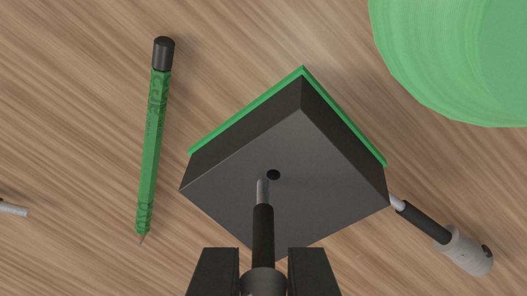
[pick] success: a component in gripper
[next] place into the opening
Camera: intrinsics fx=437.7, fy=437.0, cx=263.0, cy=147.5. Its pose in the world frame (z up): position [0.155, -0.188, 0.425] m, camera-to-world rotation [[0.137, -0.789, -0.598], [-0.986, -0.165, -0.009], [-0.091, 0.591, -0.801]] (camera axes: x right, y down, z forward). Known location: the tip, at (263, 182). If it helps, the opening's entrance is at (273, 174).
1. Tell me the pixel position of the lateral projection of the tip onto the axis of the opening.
(273, 177)
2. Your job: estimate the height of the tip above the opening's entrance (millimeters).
2
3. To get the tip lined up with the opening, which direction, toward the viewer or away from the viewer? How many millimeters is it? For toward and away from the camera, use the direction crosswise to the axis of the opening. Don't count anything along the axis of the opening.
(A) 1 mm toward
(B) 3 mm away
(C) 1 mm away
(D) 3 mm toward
D
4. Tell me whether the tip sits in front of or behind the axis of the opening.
behind
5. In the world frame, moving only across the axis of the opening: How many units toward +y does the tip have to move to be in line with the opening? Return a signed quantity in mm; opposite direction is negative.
-3
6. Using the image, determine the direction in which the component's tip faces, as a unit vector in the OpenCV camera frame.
[0.00, -0.59, 0.80]
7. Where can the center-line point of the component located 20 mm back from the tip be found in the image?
(263, 221)
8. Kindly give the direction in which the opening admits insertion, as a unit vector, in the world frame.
[0.00, 0.00, -1.00]
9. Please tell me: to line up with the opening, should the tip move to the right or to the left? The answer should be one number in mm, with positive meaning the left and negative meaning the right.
-3
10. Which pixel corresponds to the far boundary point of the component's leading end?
(262, 187)
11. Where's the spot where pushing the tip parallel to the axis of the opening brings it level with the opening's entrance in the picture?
(263, 179)
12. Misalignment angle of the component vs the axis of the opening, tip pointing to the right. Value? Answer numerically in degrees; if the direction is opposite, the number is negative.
-5.2
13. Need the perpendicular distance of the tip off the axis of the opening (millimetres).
5
